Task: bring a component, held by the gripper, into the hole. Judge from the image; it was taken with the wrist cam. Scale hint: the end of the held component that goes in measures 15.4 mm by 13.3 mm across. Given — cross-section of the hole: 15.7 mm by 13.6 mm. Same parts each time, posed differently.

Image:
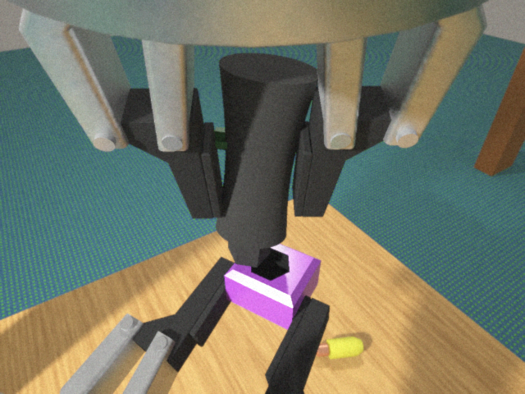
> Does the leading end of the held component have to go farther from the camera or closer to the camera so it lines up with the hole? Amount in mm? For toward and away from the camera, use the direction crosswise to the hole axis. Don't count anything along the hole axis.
Closer, 5 mm

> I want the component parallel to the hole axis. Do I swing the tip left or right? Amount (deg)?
Right, 6°

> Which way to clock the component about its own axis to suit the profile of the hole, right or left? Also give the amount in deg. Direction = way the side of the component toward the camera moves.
Left, 24°
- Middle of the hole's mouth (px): [270, 263]

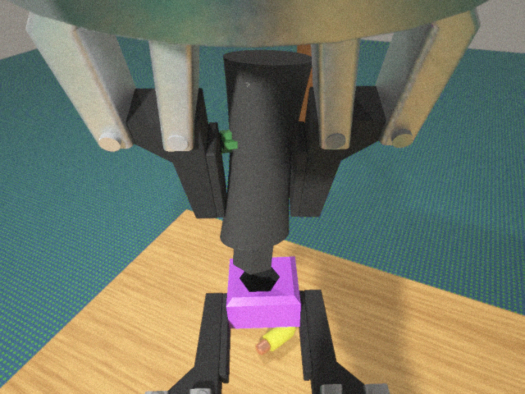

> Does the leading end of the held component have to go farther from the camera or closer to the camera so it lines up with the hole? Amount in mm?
Farther, 3 mm

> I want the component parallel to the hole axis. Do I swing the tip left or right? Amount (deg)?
Right, 6°

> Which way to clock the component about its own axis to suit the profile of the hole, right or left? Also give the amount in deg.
Left, 23°
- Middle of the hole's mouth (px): [259, 277]

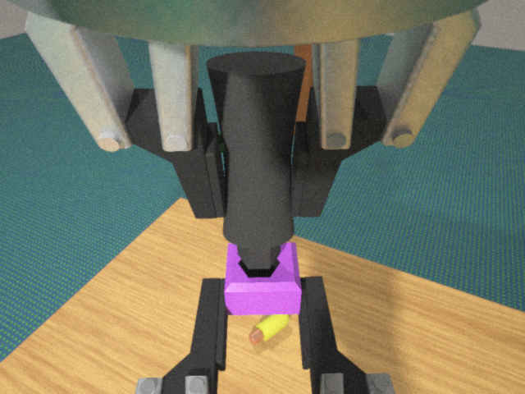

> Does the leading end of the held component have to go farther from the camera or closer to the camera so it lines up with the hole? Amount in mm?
0 mm

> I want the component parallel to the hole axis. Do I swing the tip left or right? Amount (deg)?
0°

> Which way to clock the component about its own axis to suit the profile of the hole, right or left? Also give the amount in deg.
0°
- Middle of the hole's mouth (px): [259, 262]

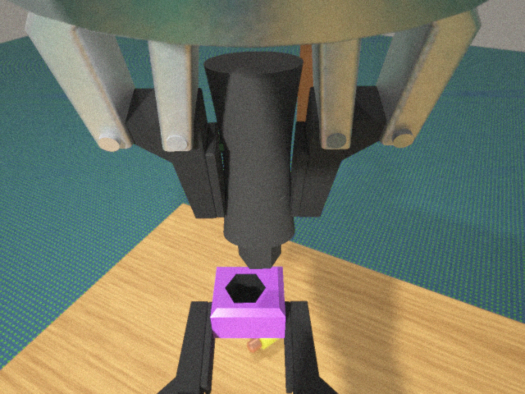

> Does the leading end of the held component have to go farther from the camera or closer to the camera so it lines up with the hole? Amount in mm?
Closer, 3 mm

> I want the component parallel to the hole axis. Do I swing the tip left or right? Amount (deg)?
Left, 1°

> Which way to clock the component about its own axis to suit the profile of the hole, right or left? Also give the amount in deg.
Left, 1°
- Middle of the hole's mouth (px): [245, 287]

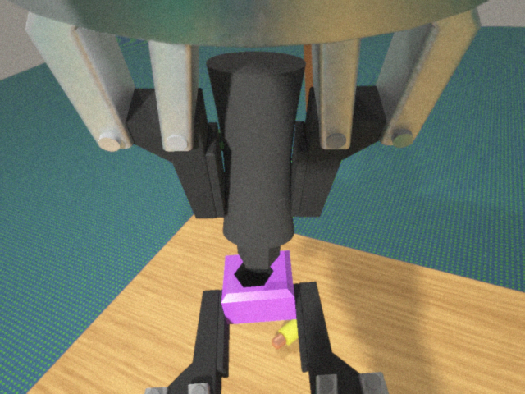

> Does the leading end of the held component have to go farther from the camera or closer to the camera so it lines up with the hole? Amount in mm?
Farther, 3 mm

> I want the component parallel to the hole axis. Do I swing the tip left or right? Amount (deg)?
Right, 6°

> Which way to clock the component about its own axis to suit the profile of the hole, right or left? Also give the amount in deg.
Right, 5°
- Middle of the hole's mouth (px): [253, 272]
